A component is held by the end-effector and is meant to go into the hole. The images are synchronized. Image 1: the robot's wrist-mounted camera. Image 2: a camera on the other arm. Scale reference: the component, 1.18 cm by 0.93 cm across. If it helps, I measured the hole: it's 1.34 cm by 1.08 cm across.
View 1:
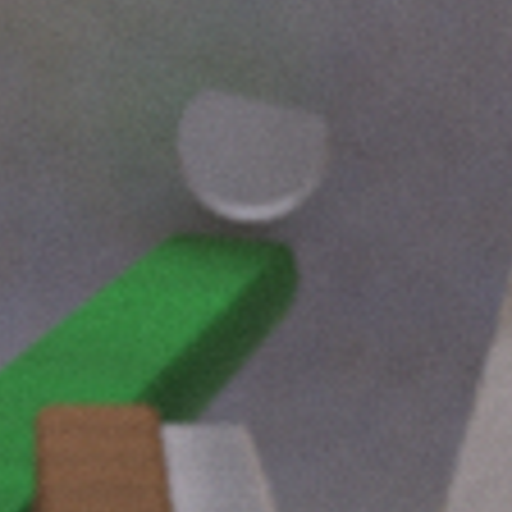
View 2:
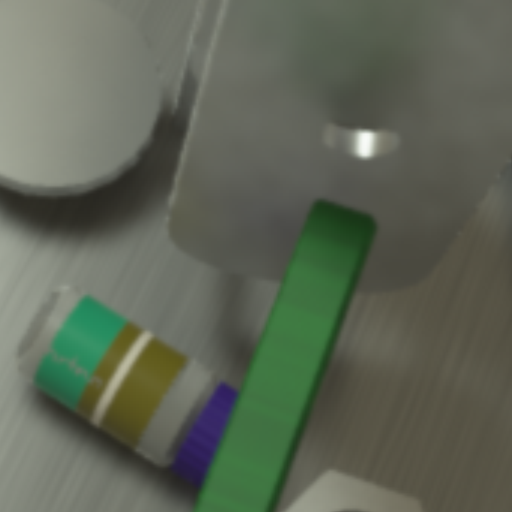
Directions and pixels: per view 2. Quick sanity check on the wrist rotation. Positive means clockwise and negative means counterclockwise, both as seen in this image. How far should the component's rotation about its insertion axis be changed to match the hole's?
11°

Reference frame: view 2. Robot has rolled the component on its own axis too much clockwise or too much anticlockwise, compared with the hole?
anticlockwise

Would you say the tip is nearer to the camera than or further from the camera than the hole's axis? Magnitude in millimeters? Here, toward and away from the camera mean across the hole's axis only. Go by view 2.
further, 9 mm

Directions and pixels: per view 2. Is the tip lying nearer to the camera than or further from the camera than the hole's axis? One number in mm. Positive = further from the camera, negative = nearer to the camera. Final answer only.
+9

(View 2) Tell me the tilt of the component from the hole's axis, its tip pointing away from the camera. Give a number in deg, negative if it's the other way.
+2

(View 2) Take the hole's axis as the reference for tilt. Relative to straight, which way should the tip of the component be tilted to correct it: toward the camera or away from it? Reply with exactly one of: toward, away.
toward

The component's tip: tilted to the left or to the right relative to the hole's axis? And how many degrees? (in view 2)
right, 13 deg

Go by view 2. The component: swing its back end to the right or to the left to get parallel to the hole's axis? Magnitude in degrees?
right, 13 deg

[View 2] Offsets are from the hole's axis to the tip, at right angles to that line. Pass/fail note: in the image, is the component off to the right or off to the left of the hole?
Off to the left

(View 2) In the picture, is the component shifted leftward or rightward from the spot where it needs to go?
It's shifted leftward.
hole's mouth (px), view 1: [252, 146]
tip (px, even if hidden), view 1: [231, 273]
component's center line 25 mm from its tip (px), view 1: [155, 346]
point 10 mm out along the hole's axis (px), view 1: [253, 173]
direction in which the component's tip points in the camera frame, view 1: [0.34, -0.21, 0.92]
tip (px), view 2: [346, 213]
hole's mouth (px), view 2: [359, 138]
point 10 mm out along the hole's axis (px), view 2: [354, 191]
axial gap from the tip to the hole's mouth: 10 mm
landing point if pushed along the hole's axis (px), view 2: [351, 160]
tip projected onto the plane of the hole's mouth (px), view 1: [231, 242]
